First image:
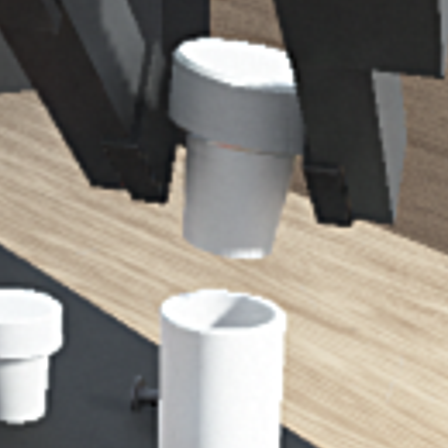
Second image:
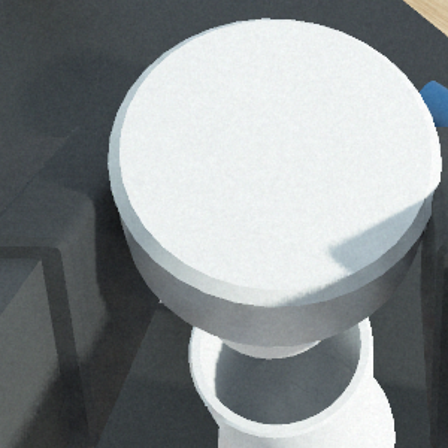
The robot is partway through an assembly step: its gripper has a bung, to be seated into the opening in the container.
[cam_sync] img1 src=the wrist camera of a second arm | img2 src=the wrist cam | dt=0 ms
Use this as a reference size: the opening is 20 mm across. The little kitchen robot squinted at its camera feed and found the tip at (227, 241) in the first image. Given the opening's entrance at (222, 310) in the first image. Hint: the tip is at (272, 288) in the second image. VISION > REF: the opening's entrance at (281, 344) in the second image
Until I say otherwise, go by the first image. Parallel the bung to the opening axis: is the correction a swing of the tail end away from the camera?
yes
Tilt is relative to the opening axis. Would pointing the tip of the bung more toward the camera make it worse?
No
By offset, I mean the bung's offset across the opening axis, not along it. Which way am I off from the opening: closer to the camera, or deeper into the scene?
Deeper into the scene.
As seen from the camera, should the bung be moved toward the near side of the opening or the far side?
near
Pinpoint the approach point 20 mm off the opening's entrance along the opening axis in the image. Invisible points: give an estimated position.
(225, 203)
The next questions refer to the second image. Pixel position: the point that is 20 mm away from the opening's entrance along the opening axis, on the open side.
(263, 282)
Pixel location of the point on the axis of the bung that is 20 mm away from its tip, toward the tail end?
(276, 211)
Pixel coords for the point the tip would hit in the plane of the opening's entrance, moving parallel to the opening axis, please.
(282, 325)
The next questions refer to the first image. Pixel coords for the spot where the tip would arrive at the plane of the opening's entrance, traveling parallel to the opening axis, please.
(225, 306)
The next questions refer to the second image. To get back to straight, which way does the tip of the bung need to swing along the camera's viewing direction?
Toward the camera
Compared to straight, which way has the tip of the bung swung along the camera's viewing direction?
Away from the camera
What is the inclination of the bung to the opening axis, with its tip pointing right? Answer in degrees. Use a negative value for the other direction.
-6
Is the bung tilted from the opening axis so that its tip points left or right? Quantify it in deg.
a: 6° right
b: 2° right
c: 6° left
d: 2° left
c
